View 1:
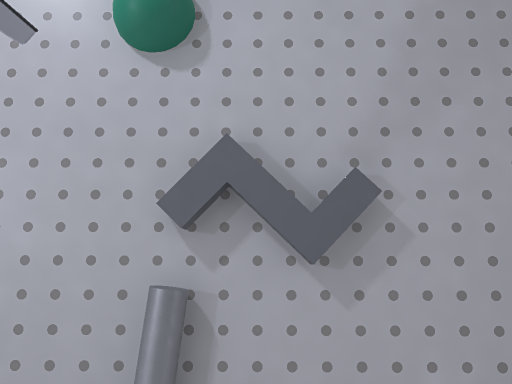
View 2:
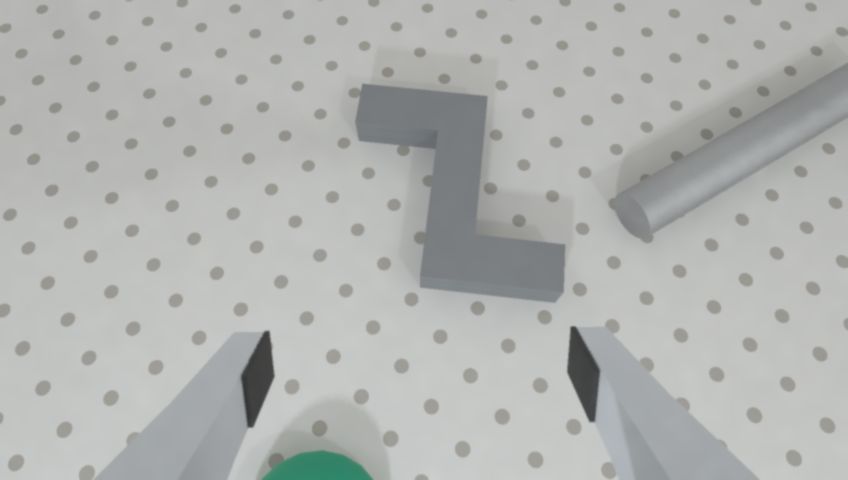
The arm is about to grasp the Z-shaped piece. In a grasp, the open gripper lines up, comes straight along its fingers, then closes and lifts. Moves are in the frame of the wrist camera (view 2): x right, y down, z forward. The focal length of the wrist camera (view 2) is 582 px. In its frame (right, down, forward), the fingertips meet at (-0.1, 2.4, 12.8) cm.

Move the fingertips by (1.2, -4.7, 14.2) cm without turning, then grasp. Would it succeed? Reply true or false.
true

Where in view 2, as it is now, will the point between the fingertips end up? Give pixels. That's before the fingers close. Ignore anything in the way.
(448, 191)

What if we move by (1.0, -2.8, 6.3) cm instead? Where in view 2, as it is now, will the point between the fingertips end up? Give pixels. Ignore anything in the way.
(451, 229)

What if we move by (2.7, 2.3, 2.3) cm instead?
(524, 424)

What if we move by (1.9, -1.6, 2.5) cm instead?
(492, 272)

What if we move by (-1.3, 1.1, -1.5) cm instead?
(355, 423)

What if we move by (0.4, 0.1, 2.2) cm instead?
(436, 340)

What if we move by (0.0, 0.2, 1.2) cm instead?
(421, 349)

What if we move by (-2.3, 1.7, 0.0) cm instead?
(315, 428)
